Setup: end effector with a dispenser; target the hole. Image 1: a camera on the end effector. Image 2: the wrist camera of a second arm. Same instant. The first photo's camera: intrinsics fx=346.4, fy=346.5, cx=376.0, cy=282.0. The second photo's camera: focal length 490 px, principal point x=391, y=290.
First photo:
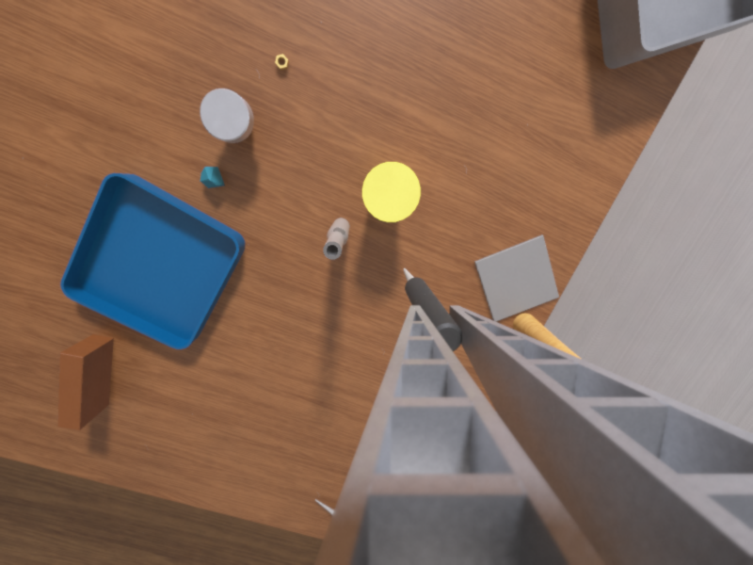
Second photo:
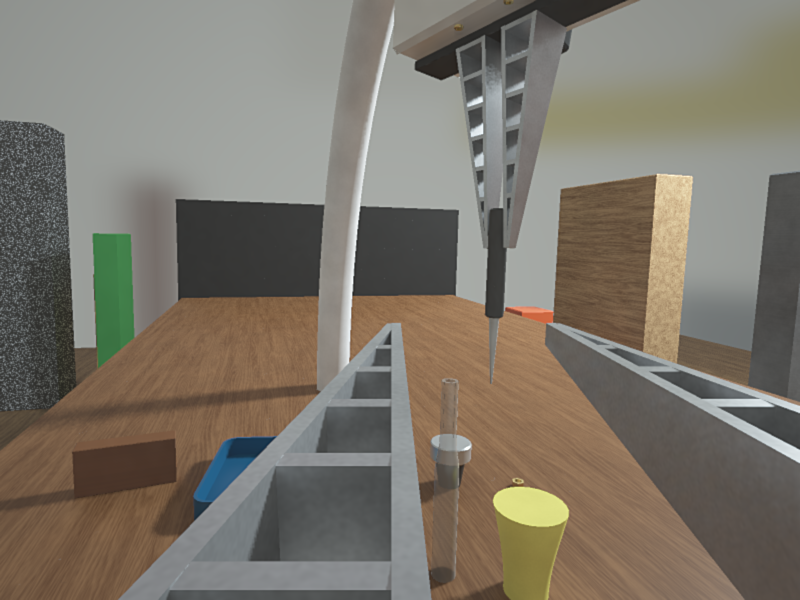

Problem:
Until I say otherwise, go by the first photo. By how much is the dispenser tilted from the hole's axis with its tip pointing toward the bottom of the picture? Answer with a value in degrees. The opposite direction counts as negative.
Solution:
0
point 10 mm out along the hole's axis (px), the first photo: x=331, y=253
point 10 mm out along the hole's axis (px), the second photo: x=450, y=365
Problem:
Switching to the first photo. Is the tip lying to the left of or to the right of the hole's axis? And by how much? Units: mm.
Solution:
right, 42.2 mm
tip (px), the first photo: x=404, y=269
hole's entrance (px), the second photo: x=450, y=380
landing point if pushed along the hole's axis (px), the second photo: x=490, y=401
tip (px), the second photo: x=490, y=383
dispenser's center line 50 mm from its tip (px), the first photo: x=419, y=294
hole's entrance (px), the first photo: x=332, y=250
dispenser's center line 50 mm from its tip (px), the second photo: x=495, y=296
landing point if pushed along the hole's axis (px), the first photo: x=401, y=265
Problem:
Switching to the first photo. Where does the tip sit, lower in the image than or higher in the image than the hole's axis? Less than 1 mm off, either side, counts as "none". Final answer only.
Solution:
lower
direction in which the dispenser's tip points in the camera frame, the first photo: [-0.06, -0.26, 0.96]
